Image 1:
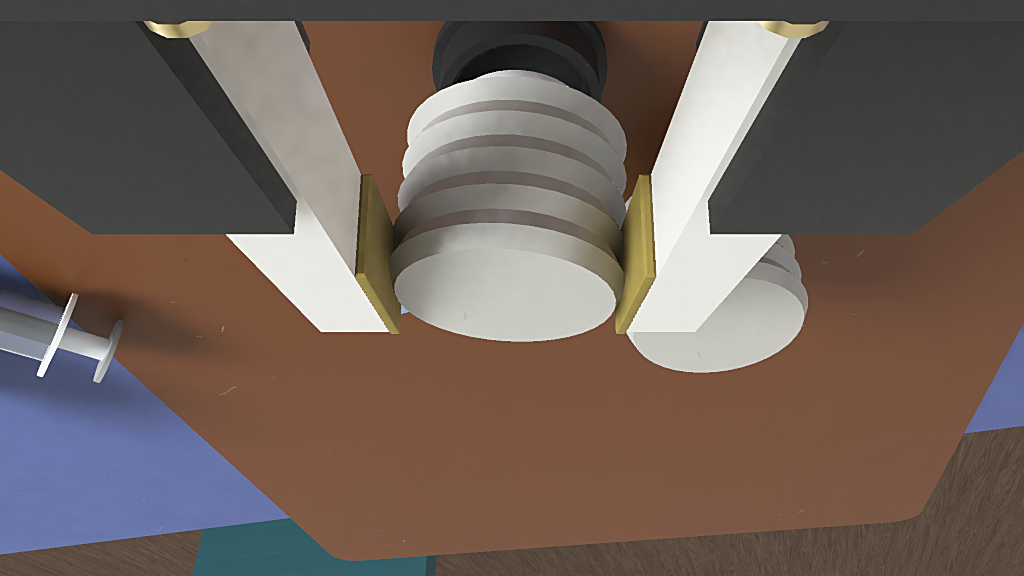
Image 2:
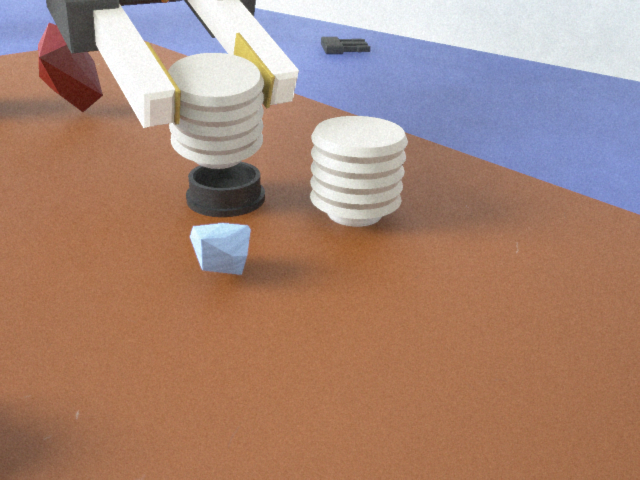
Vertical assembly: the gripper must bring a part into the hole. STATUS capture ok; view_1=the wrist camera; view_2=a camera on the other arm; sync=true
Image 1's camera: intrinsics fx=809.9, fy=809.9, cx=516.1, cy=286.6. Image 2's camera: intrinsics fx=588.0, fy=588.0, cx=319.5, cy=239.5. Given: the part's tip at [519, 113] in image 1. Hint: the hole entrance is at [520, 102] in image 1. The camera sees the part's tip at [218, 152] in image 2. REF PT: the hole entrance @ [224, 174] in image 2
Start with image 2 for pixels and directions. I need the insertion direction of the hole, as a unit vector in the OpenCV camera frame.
[-0.03, 0.86, 0.51]
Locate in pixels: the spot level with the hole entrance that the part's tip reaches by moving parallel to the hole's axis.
[219, 170]
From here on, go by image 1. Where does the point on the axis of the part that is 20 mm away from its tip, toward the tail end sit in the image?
[512, 198]
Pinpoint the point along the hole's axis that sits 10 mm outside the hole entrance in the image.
[520, 134]
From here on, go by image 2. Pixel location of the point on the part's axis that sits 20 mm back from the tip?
[216, 116]
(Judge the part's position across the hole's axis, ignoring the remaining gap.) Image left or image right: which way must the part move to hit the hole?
Image right
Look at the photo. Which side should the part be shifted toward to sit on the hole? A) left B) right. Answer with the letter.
B
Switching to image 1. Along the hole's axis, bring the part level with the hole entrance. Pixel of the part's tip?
[518, 82]
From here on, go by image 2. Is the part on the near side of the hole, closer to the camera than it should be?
No
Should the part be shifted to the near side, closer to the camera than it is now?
Yes
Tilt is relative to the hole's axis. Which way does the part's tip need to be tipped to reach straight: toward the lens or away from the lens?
Toward the lens, by 12°.
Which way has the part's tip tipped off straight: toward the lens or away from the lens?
Away from the lens, by 12°.
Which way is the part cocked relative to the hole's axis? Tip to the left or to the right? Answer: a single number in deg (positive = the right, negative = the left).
-1
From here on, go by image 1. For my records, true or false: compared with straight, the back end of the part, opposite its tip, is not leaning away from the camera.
False
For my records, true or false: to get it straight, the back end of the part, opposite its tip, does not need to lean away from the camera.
True
